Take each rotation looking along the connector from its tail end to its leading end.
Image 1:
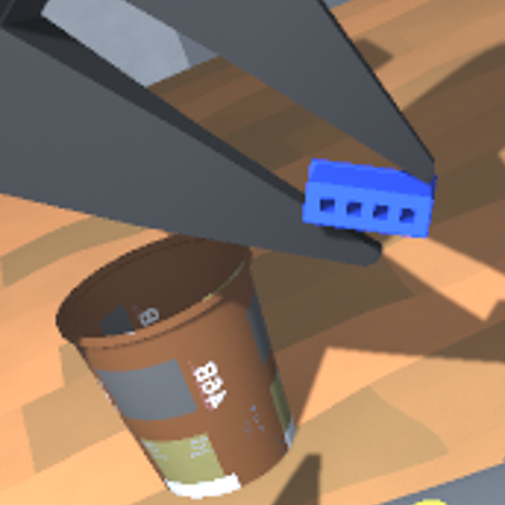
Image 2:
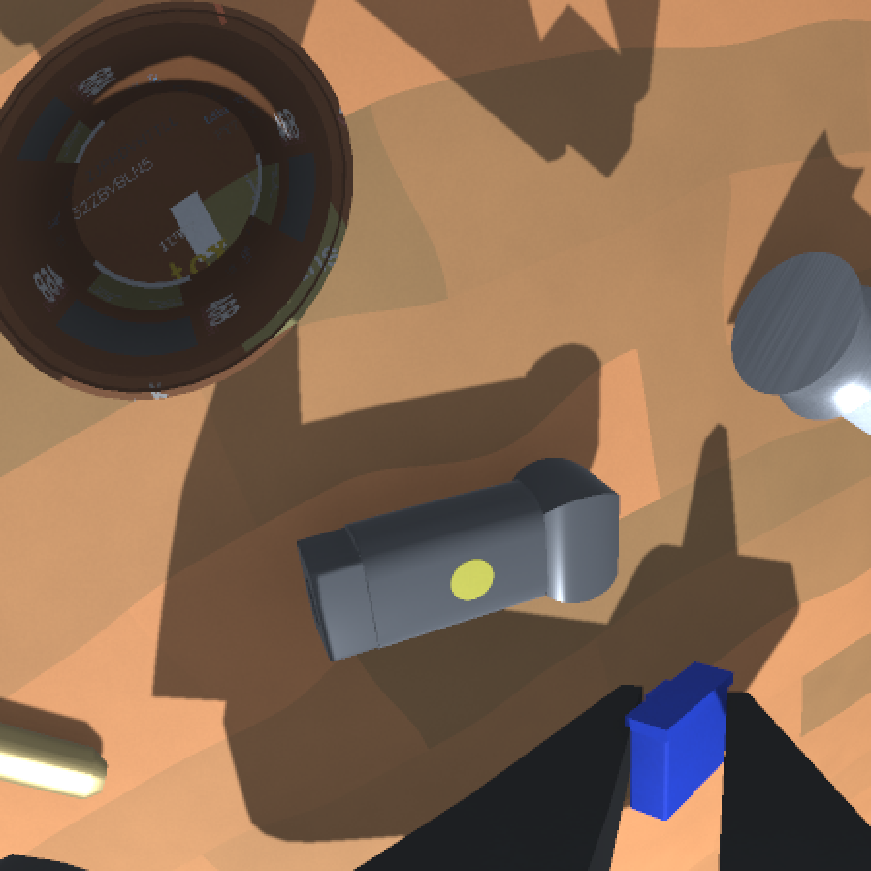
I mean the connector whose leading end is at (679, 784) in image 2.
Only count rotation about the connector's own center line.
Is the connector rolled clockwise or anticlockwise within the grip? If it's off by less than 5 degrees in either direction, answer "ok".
Clockwise
